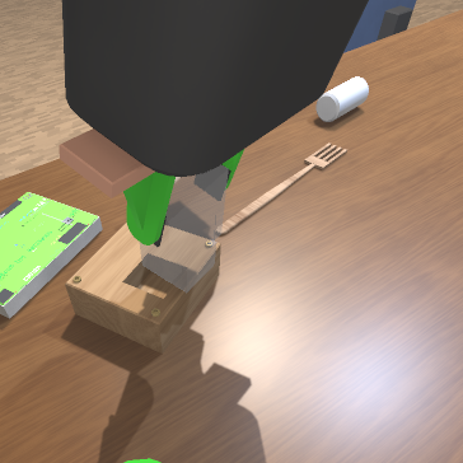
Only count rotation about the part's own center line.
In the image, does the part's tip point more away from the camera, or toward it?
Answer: away

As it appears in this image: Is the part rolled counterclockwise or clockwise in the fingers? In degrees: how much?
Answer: counterclockwise, 1°
